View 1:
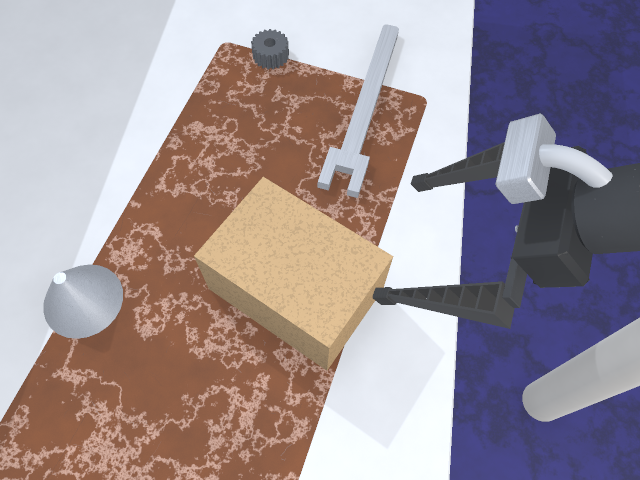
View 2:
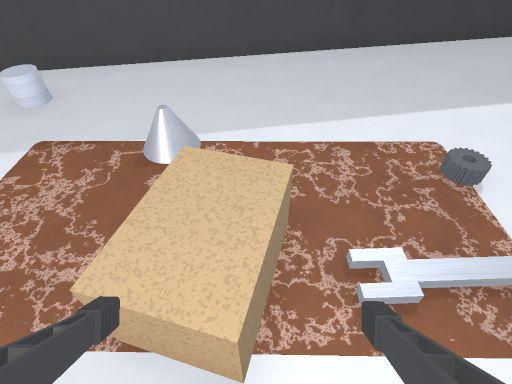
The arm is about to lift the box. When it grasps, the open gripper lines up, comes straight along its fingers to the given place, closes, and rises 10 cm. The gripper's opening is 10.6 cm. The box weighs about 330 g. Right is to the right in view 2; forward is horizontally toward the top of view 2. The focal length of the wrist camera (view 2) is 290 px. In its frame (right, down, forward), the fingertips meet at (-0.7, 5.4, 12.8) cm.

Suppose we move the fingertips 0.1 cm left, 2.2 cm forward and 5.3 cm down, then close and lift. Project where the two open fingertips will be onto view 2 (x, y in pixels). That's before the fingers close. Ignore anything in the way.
(158, 312) and (329, 316)

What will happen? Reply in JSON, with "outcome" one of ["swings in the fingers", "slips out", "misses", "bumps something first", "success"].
{"outcome": "bumps something first"}

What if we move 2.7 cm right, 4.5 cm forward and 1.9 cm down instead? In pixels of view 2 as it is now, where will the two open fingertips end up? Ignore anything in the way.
(200, 249) and (378, 252)

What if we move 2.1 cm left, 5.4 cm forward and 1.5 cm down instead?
(123, 234) and (297, 236)

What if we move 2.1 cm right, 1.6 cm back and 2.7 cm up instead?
(138, 325) and (457, 332)

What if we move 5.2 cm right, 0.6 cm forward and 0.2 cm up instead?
(237, 296) and (476, 300)
